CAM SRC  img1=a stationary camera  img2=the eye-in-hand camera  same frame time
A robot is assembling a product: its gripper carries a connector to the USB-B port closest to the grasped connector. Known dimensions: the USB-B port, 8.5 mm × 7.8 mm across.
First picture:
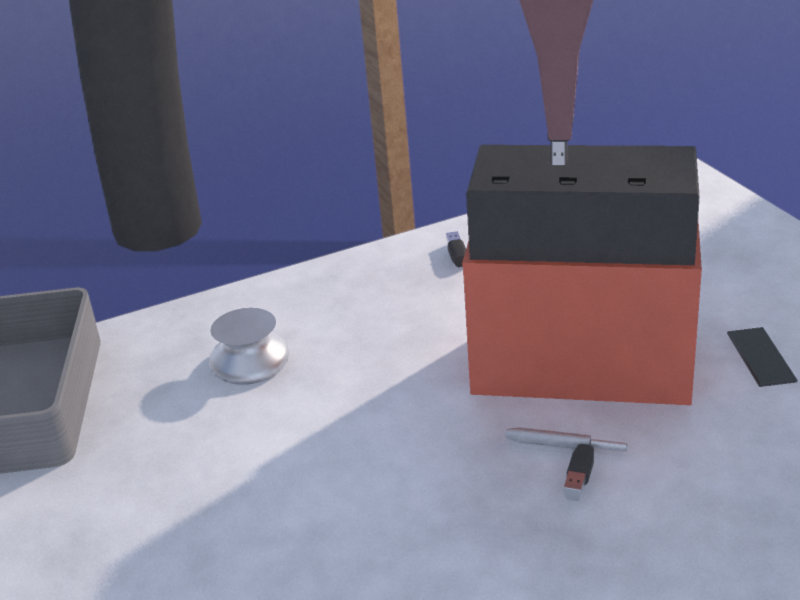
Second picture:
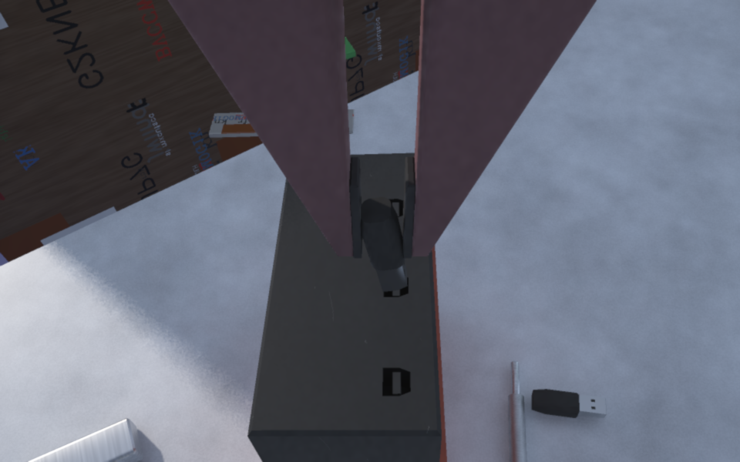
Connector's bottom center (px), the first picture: (558, 163)
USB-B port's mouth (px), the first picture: (567, 181)
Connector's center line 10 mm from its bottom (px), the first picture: (558, 142)
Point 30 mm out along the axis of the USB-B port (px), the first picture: (567, 123)
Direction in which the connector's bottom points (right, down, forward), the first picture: [0.06, 0.90, 0.44]
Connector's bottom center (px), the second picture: (394, 279)
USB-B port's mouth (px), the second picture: (395, 285)
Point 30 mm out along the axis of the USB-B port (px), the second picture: (393, 224)
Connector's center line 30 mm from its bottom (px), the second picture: (377, 215)
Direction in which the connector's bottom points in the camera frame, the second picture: [0.18, 0.62, 0.76]
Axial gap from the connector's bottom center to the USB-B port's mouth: 9.4 mm
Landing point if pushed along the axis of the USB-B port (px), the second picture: (395, 296)
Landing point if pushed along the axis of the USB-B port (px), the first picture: (558, 180)
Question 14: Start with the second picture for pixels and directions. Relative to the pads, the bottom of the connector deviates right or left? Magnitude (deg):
Right, 9.7 degrees
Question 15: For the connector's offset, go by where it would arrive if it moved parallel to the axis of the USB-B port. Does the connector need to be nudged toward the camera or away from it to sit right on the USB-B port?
Away from it
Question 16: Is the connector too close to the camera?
Yes.
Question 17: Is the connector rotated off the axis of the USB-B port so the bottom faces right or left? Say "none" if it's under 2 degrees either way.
Right
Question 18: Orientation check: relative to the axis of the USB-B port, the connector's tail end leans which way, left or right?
Left
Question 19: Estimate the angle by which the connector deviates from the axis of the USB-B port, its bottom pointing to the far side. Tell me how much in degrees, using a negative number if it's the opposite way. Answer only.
-0.3
